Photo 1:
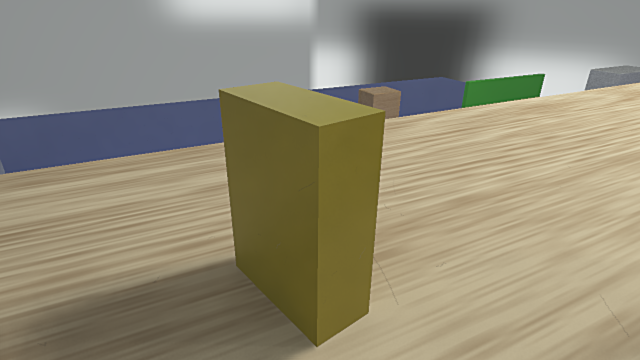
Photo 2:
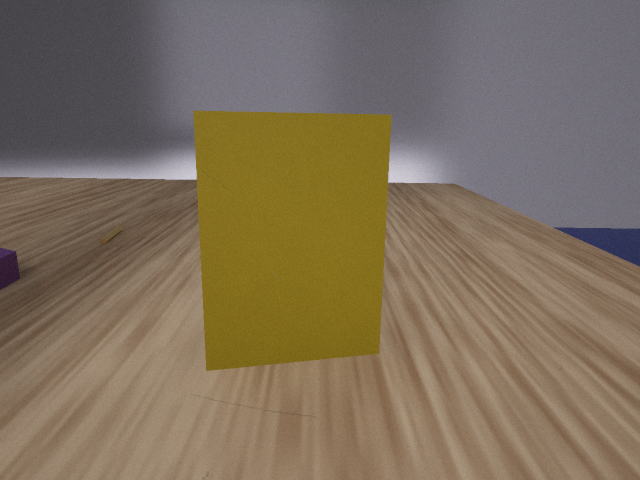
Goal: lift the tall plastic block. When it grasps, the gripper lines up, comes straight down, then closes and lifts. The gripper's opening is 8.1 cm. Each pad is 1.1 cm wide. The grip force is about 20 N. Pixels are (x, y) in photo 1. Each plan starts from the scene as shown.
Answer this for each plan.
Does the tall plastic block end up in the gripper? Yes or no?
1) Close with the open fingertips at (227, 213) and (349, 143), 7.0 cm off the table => Yes
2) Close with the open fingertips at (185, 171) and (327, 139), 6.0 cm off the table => Yes
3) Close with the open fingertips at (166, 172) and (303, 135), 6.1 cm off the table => No
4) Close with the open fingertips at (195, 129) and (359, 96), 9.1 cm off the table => Yes
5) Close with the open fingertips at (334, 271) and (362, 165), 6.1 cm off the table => No
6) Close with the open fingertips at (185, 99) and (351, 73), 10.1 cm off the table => No
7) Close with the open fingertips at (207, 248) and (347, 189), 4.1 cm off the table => Yes
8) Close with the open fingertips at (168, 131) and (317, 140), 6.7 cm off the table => No
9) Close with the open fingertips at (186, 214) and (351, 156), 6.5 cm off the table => Yes
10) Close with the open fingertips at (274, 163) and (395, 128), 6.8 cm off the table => No
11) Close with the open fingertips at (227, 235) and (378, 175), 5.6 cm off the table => Yes
